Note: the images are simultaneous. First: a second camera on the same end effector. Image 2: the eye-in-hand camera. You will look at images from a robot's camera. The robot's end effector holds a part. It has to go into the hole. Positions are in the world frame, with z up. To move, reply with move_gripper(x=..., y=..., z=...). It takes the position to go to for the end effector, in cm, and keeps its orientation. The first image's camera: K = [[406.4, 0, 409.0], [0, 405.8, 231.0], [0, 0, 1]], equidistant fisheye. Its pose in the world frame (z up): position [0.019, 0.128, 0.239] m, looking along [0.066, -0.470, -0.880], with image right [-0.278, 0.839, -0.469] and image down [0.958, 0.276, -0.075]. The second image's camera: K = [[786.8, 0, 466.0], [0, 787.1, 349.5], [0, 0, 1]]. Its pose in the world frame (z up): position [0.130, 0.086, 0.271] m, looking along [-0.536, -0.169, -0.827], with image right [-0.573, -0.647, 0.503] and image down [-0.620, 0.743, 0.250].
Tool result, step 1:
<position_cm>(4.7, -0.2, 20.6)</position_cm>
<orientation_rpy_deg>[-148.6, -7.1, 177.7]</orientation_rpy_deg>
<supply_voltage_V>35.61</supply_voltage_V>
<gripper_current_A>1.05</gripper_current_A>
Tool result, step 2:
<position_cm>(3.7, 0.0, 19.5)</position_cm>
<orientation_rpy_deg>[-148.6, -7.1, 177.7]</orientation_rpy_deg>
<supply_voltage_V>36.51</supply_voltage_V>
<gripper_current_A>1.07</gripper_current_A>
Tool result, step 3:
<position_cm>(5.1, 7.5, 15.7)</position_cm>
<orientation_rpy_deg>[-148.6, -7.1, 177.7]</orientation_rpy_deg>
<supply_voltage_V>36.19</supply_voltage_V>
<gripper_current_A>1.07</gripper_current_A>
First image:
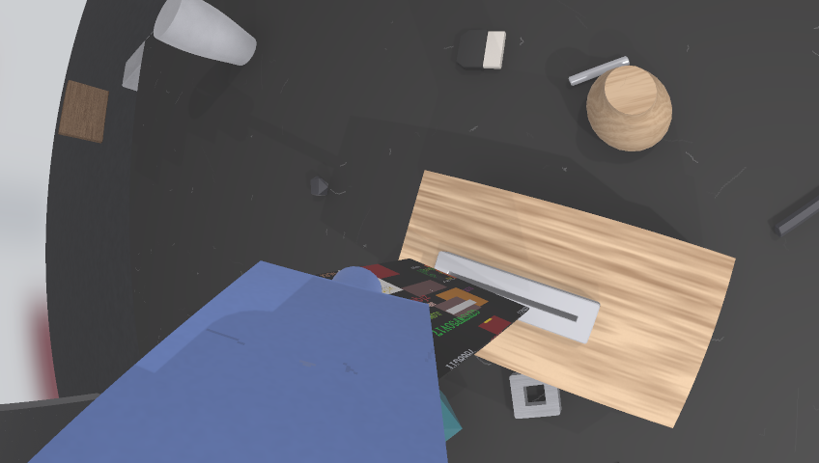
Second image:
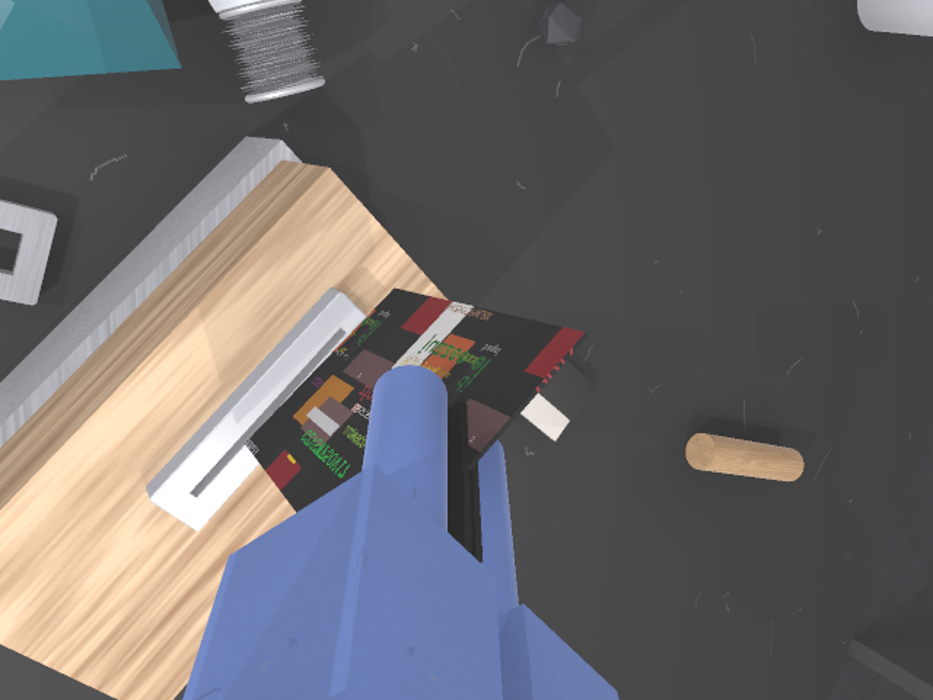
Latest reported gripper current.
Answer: 1.07 A

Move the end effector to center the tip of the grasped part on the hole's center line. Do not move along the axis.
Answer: move_gripper(x=5.1, y=9.2, z=15.7)

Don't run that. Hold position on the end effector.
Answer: move_gripper(x=5.1, y=7.5, z=15.7)

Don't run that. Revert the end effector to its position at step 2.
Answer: move_gripper(x=3.7, y=0.0, z=19.5)
